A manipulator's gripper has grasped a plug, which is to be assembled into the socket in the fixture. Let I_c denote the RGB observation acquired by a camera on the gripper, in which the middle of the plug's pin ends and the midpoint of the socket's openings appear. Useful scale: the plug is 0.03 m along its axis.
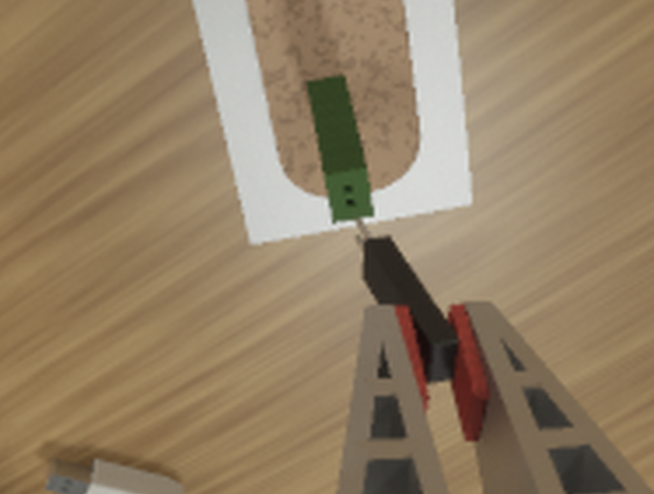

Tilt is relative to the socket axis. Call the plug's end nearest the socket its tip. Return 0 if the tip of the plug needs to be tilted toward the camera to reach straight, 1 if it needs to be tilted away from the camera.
0
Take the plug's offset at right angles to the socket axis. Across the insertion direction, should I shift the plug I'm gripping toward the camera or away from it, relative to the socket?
I should shift it away from the camera.
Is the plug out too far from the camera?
No
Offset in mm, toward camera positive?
0.9 mm
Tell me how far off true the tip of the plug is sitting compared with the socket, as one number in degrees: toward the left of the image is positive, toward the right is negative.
13°
